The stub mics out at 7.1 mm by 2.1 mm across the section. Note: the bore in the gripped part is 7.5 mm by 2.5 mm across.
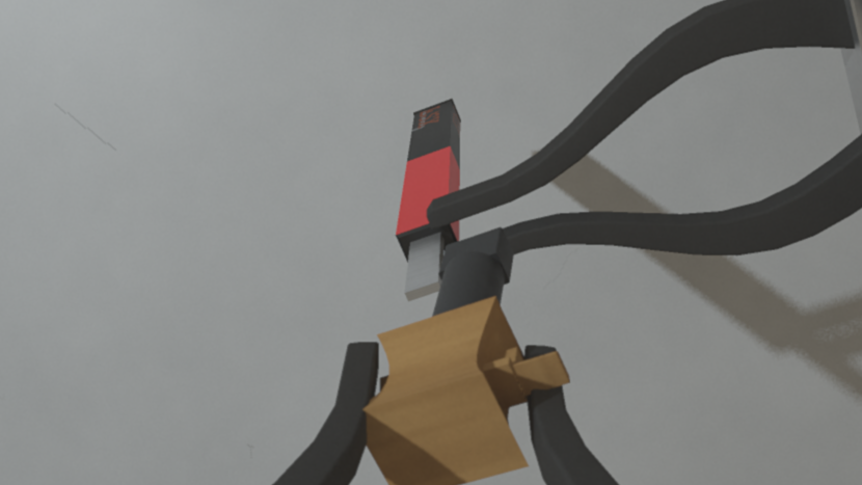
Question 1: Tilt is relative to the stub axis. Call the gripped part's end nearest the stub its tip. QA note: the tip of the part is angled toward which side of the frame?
Right
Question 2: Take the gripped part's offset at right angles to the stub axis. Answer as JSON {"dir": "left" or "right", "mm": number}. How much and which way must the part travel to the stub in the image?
{"dir": "left", "mm": 10.8}
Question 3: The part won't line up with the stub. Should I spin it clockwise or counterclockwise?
Spin it 3° clockwise.
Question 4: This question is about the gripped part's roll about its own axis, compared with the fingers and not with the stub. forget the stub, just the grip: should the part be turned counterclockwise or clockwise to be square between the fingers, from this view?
clockwise
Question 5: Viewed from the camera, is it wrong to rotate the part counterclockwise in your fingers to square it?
Yes
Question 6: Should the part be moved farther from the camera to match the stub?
Yes
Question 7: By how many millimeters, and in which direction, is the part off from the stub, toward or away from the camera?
11.4 mm toward the camera
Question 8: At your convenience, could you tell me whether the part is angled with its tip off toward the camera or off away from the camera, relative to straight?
Toward
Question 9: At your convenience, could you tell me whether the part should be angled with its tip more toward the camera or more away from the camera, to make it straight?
Away
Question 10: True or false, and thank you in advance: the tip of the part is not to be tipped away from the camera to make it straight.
False
